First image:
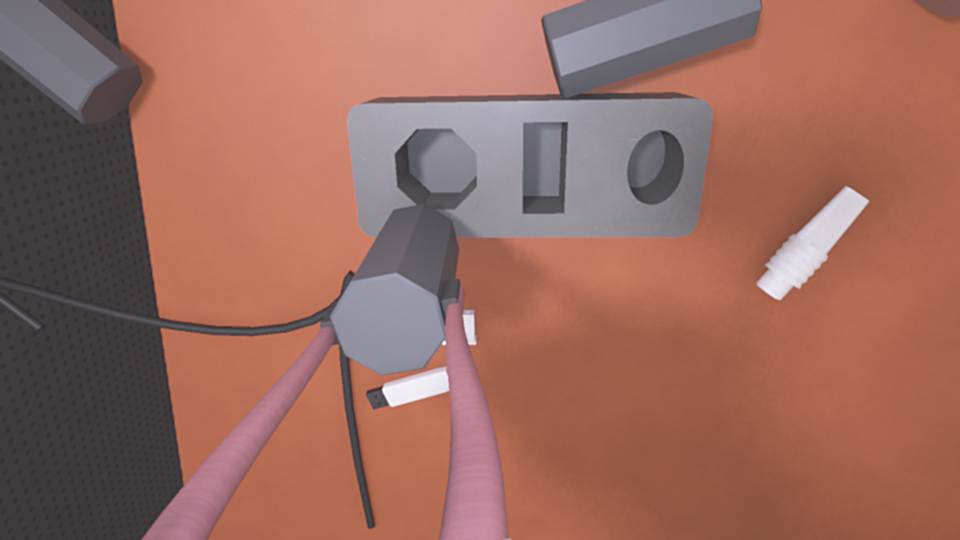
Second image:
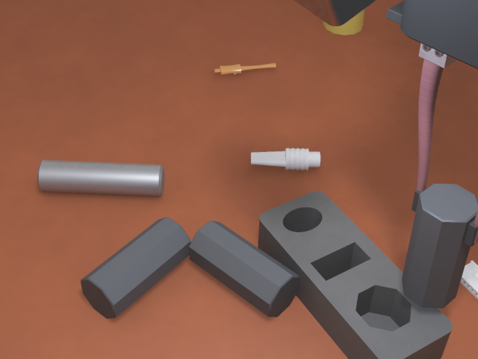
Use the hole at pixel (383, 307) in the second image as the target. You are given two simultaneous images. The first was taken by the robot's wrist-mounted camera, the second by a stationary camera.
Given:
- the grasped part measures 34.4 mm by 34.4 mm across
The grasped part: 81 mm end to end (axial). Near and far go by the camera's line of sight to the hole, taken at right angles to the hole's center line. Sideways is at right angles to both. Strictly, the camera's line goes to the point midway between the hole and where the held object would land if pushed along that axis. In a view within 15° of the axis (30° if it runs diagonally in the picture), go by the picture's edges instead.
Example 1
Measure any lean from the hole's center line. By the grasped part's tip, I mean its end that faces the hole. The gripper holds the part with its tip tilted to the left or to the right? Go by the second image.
The tip is tilted to the right.

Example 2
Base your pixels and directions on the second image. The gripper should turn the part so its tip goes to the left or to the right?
So the tip goes to the left.

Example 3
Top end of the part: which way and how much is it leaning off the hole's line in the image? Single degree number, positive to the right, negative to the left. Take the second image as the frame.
-2°

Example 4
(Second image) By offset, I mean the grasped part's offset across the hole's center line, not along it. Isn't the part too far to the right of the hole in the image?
Yes

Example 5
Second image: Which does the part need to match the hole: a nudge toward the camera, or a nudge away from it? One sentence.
It needs a nudge toward the camera.

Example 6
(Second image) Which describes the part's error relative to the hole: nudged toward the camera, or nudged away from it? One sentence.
It's nudged away from the camera.
